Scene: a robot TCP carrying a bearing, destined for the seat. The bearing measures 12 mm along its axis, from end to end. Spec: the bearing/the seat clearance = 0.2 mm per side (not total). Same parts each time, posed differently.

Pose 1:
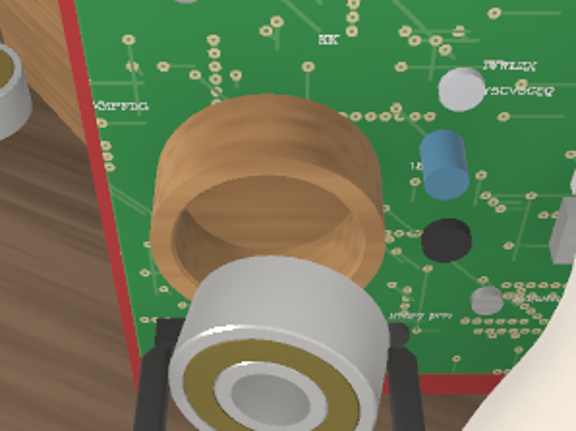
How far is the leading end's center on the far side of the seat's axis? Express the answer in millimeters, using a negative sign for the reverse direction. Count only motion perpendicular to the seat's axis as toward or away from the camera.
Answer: -2.5
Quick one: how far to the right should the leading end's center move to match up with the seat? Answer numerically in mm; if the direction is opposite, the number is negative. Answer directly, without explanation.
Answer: -3.0
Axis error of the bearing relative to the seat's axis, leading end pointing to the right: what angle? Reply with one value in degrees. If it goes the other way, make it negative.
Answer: 11.4
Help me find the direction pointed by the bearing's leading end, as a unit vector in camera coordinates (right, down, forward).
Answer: [0.20, -0.74, 0.64]
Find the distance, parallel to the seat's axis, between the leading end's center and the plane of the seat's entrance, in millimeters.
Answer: 17.2 mm

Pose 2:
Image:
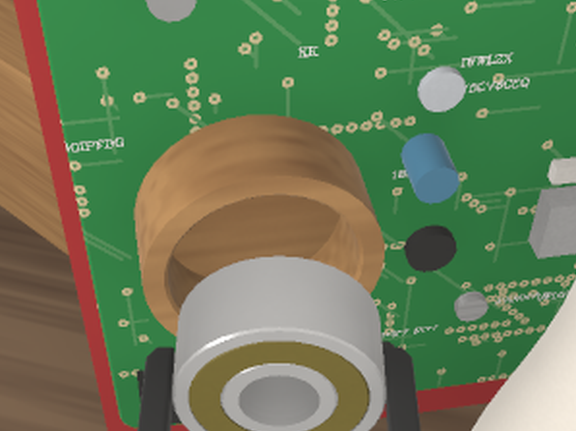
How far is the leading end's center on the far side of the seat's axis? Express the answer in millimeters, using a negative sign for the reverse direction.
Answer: 0.1
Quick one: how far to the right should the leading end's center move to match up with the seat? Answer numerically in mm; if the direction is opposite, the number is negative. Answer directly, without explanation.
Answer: -0.1
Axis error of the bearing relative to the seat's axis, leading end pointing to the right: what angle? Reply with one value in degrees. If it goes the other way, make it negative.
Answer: 9.8
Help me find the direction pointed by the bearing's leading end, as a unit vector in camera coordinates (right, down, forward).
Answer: [0.00, -0.76, 0.65]
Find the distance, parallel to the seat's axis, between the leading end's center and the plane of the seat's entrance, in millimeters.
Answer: 10.7 mm

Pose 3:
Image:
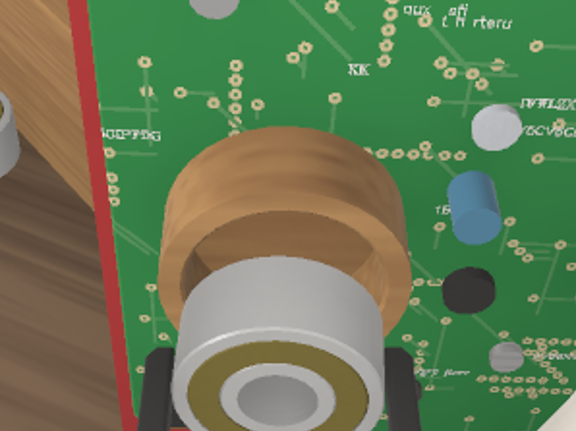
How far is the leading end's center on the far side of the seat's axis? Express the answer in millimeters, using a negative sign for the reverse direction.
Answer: 2.1
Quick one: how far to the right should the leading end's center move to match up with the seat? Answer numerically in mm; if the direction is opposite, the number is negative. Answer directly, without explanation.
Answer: 0.4
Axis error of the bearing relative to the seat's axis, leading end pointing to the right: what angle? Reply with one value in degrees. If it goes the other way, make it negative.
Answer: 2.5
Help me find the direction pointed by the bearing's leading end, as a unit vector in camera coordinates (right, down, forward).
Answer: [0.04, -0.76, 0.65]
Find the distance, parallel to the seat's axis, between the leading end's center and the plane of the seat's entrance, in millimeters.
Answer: 5.3 mm

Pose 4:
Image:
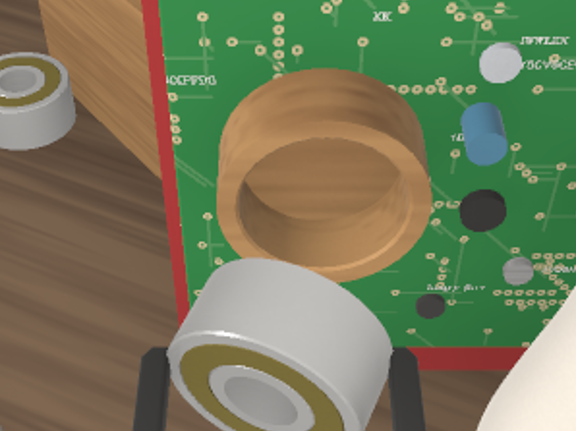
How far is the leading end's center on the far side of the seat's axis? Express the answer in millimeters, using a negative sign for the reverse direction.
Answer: -8.1
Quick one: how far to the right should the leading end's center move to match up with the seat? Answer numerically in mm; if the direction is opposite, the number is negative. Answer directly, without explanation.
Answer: 4.3
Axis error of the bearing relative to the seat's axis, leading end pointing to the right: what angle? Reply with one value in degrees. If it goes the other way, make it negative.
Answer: 23.4
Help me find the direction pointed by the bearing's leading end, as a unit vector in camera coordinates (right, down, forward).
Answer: [0.39, -0.77, 0.50]
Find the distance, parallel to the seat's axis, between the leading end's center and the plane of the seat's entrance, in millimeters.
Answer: 32.0 mm
